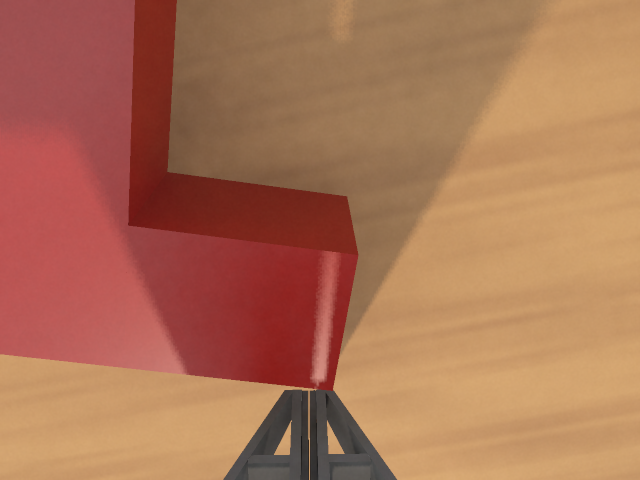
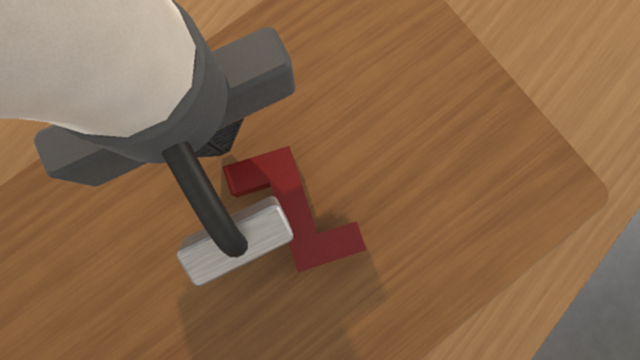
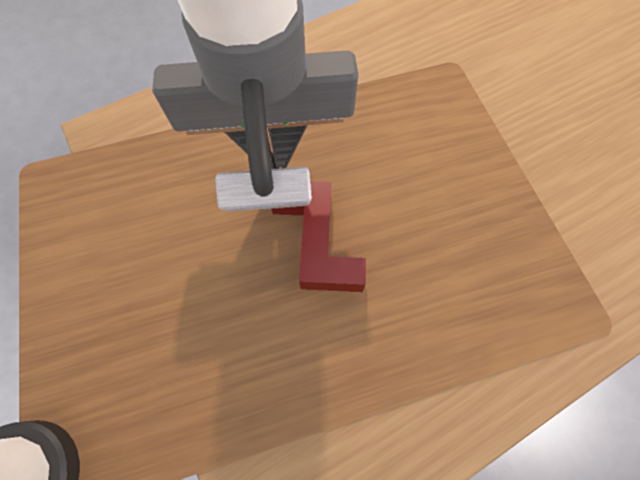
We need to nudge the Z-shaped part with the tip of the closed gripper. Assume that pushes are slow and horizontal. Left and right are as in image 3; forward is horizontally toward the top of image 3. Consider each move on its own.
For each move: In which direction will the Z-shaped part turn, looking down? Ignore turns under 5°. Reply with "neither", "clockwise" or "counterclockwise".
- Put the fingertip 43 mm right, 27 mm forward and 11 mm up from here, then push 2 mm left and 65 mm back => neither
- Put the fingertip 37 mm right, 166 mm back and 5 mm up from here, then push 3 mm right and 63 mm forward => neither
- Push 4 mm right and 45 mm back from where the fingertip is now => counterclockwise
